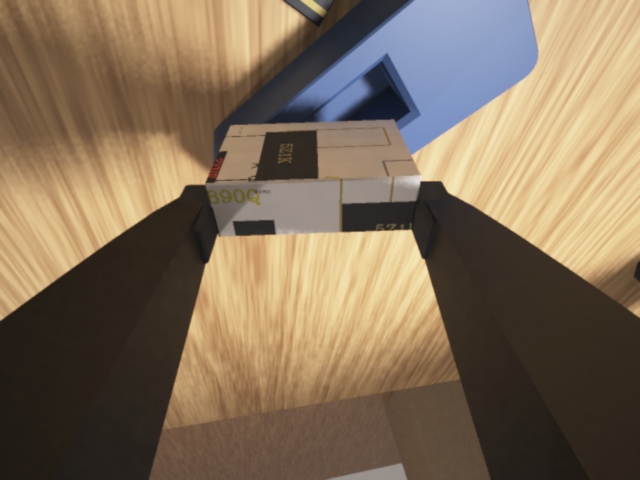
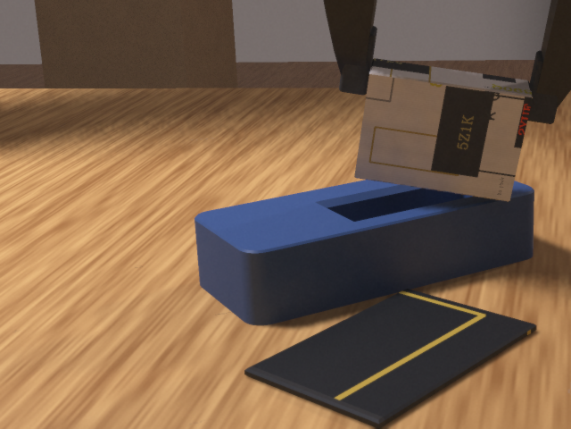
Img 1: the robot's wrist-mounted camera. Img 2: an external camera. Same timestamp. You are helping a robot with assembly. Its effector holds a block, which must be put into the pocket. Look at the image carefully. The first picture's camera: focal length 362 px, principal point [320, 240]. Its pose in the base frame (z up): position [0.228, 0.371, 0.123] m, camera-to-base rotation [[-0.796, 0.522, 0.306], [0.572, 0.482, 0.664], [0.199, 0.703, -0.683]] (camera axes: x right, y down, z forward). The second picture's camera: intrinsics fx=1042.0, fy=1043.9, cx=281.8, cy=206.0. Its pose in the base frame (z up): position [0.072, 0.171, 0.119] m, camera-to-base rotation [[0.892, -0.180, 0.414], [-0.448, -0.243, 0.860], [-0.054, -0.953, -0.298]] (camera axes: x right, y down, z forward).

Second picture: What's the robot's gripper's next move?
Swing the block's rear end 9.9 degrees to the left and 7.3 degrees further from the camera, pivoting on its leading end. Roll it 34.9 degrees anticlockwise, as seen from its rear end. Move the block 6.2 mm to the left and 3.3 mm further from the camera. Then push it straight in.
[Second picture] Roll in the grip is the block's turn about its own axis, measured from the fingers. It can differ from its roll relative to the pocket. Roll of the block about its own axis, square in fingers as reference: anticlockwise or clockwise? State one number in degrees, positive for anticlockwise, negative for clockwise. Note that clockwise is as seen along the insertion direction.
1.3
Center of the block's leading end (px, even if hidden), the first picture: [313, 146]
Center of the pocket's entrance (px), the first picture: [329, 143]
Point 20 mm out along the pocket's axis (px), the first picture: [344, 179]
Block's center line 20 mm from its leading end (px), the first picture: [313, 179]
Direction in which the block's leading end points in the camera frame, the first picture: [-0.02, -0.63, 0.78]
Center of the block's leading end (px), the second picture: [431, 180]
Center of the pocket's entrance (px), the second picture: [412, 195]
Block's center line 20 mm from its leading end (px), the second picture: [442, 120]
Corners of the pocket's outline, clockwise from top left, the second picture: [323, 202], [461, 174], [499, 188], [356, 218]
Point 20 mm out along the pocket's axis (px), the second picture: [410, 133]
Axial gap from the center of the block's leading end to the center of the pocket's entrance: 5.7 mm
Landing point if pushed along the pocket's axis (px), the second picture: [431, 198]
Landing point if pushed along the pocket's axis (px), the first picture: [309, 136]
